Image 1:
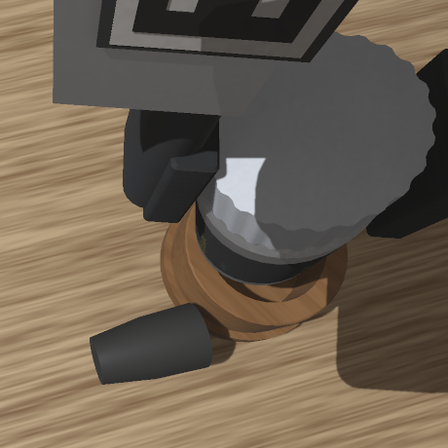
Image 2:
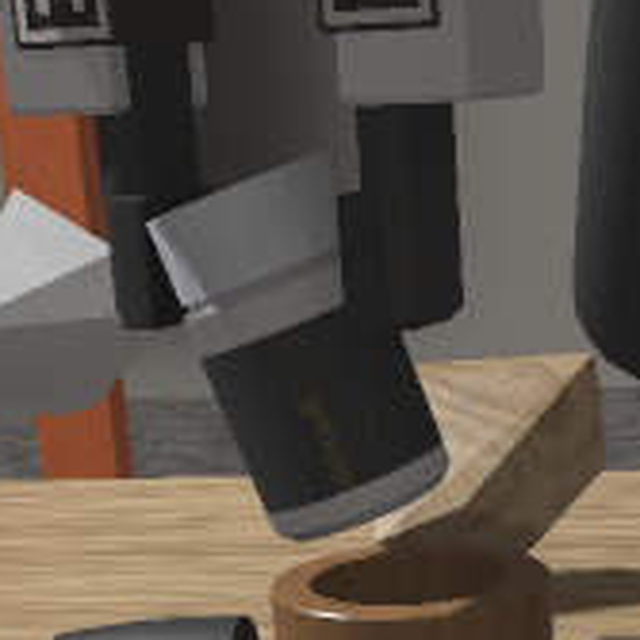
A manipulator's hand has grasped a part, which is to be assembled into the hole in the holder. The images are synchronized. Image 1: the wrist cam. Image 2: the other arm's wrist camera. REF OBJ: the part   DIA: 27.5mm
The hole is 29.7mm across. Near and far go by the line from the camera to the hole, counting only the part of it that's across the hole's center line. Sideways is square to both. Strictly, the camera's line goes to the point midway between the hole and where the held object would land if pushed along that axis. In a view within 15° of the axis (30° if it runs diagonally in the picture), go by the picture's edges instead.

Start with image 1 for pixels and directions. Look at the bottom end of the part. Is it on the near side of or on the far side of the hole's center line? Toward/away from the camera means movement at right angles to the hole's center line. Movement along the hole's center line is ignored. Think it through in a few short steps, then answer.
Image 1: leading end at [258, 226], hole at [267, 244]
Image 2: leading end at [368, 508], hole at [411, 577]
Let g be the gap along the axis, d the offset away from image 1's camera, and s the offset downward in image 1
s ≈ -4.5 mm
In image 1 it looks 0.8 mm out along the axis: 0.53 g + 0.85 d + 0.03 s = 0.8
In image 2 it looks 10.3 mm out along the axis: 0.97 g + 0.04 d - 0.25 s = 10.3
Solving: g = 9.7 mm, d = -4.9 mm
=> Near side
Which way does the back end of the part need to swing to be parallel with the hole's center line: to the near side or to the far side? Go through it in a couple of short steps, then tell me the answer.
Leading end at [258, 226]
30 mm back along its center line: [284, 179]
If it were straight, that would be at [342, 159]
The difference has a component of 50.4 px to the near side
At about 5.54 px/mm, that's 50.4 / 5.54 = 9.1 mm
Its back end leans asin(9.1 / 30) = 18° that way, so its leading end points to the far side
=> Far side
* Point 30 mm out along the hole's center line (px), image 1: [345, 190]
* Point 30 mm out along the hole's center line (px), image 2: [397, 368]
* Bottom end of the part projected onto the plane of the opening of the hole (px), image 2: [372, 573]
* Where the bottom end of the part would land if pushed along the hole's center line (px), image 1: [240, 240]
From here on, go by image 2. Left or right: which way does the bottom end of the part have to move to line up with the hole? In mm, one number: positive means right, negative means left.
5.5
